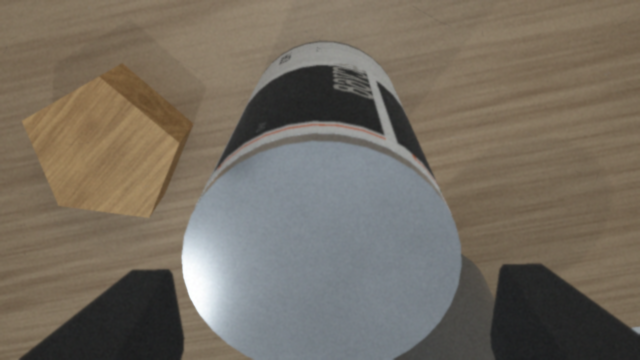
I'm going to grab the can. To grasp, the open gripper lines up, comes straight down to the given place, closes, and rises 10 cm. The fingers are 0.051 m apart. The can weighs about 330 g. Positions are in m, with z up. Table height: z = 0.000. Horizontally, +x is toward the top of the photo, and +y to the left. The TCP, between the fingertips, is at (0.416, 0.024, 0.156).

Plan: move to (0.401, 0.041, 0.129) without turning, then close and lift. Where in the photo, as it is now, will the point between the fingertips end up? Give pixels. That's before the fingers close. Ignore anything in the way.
(256, 280)

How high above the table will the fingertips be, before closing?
0.129 m

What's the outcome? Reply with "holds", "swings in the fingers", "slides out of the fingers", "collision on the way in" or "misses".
misses

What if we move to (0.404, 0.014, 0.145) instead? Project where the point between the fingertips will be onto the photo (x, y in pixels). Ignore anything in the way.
(388, 318)
